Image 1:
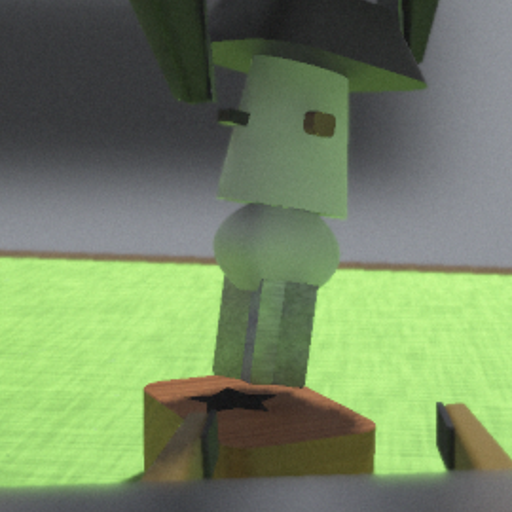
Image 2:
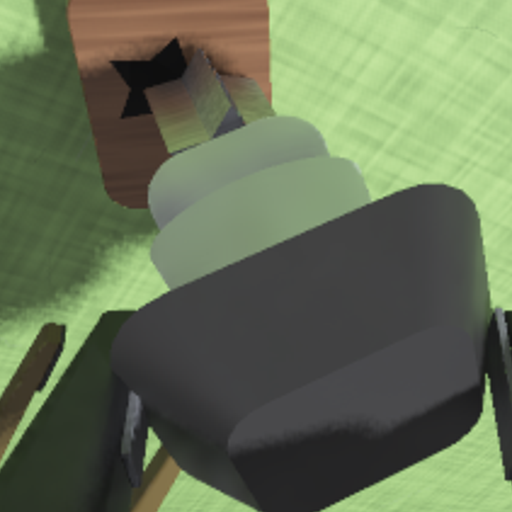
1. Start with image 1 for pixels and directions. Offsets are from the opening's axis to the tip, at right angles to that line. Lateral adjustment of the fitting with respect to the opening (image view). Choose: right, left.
Left

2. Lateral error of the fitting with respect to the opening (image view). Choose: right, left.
Right

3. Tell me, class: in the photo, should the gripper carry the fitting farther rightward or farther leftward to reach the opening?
It should carry it farther leftward.

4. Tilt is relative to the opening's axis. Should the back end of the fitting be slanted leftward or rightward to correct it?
It should be slanted leftward.

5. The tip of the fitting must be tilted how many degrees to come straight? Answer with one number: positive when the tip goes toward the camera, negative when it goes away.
-9°

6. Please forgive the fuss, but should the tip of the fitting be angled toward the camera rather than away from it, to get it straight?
No

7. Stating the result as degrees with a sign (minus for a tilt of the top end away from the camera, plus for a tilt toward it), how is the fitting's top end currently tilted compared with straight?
-9°

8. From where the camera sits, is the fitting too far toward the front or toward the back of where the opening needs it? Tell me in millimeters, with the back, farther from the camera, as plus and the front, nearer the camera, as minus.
+2 mm

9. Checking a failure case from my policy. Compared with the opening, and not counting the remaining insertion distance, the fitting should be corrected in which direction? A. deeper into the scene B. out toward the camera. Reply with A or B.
B
